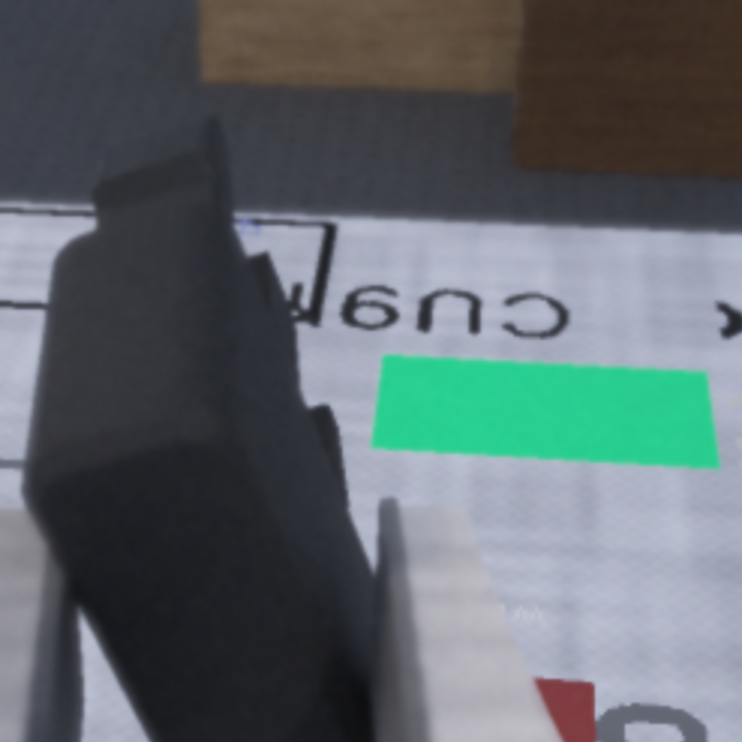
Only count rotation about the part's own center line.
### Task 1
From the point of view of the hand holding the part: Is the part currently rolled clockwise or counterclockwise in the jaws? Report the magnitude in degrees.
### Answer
Counterclockwise, 19°

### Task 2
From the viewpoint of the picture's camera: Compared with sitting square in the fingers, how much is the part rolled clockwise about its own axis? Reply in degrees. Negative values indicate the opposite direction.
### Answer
-19

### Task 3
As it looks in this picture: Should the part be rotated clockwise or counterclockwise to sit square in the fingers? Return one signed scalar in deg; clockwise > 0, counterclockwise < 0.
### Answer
19
